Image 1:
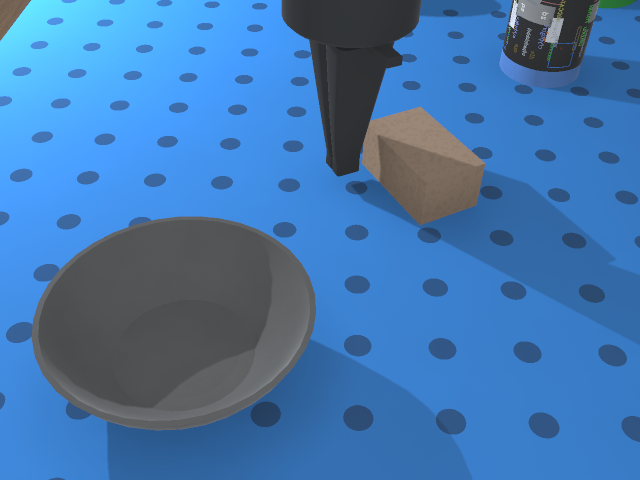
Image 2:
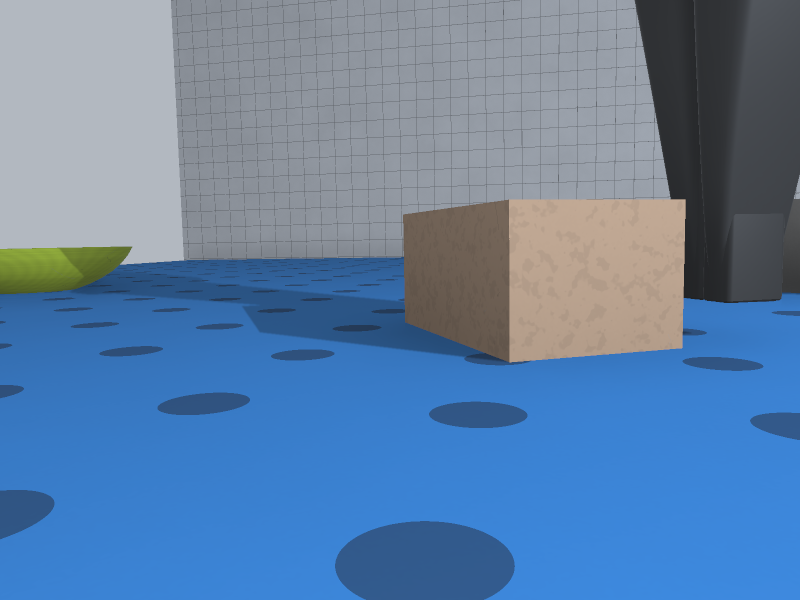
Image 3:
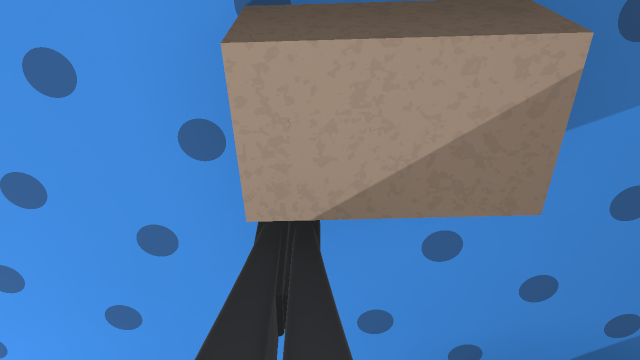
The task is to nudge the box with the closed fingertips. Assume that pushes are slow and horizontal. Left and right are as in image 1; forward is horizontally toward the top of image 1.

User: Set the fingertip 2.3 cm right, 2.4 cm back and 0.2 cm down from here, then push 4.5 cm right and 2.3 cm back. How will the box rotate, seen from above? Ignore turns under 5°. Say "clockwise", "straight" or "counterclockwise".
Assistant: counterclockwise
